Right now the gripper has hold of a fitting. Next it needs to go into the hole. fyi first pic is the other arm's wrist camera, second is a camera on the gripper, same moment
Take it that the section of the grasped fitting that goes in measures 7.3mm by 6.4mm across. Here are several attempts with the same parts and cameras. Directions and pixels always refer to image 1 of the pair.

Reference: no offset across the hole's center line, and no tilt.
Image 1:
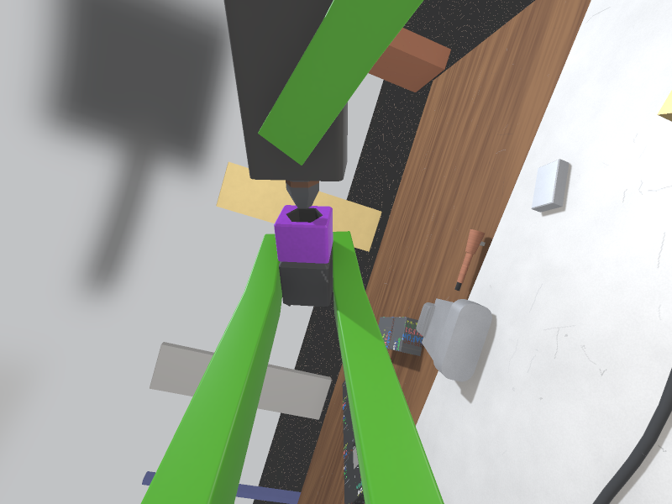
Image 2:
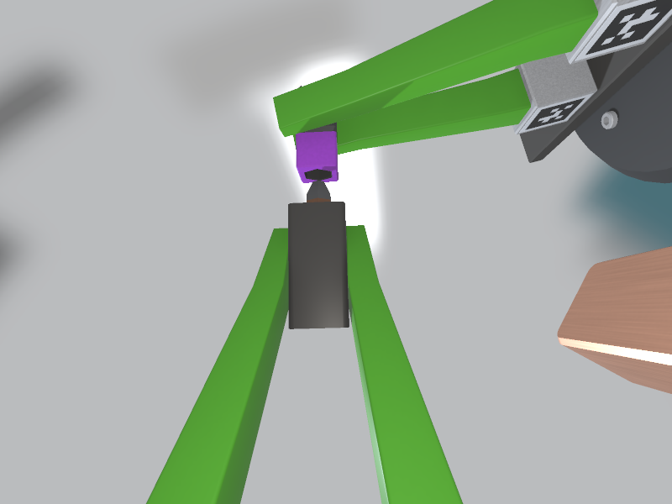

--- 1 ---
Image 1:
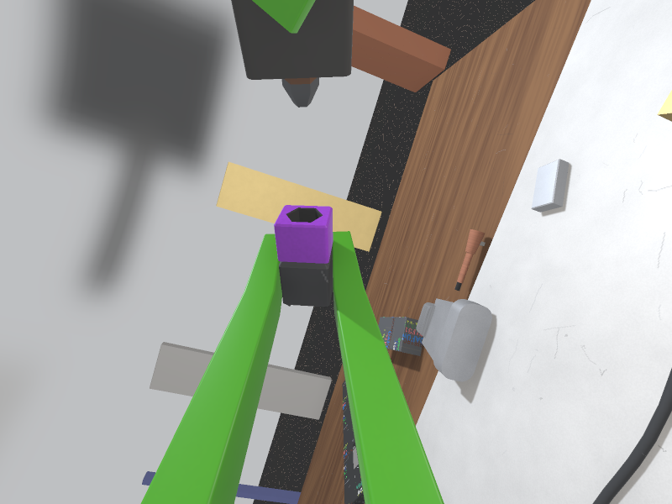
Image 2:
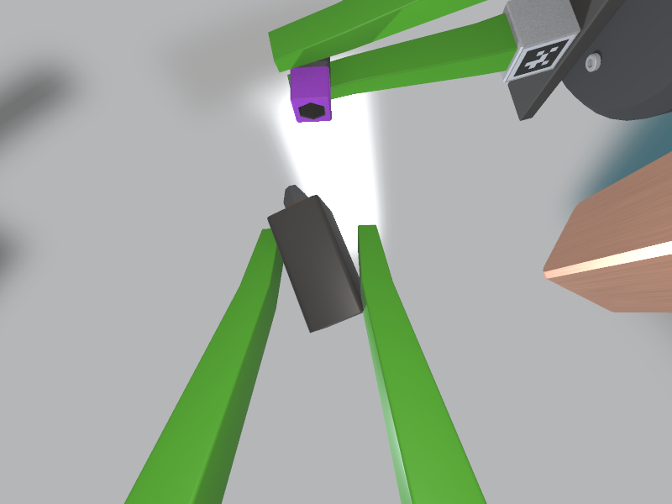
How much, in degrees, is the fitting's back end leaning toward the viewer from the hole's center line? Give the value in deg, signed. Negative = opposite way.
20

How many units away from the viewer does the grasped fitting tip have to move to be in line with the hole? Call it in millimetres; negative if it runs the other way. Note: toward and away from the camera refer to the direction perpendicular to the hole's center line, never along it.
-6.2
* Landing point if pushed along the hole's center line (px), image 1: (308, 203)

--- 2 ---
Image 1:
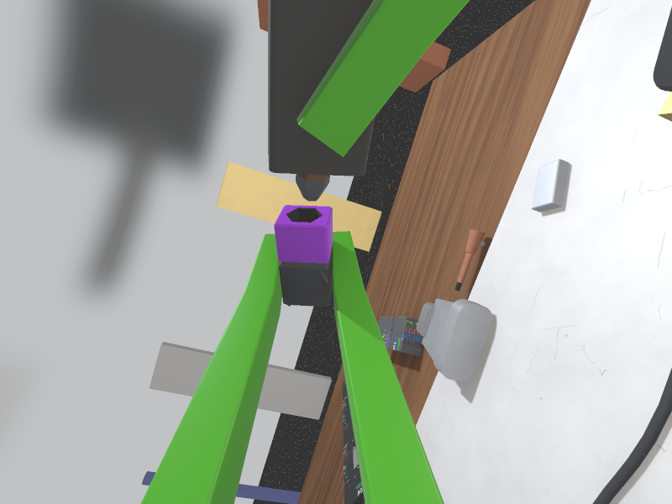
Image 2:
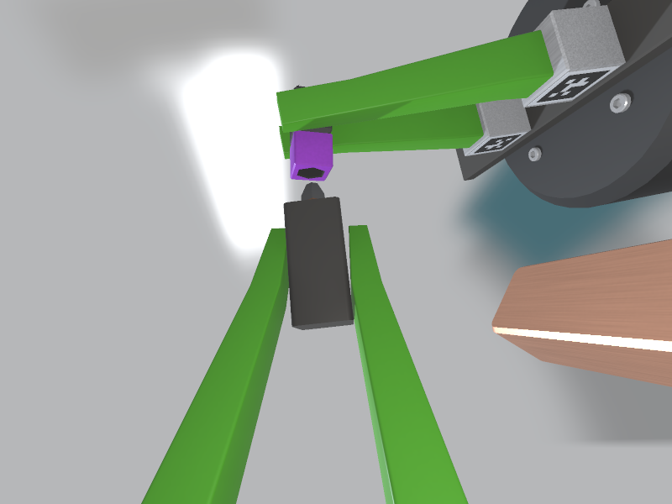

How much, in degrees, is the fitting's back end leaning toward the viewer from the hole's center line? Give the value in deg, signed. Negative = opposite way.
4

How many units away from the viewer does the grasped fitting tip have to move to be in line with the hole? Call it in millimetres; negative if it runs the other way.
0.4
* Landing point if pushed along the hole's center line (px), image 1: (312, 215)
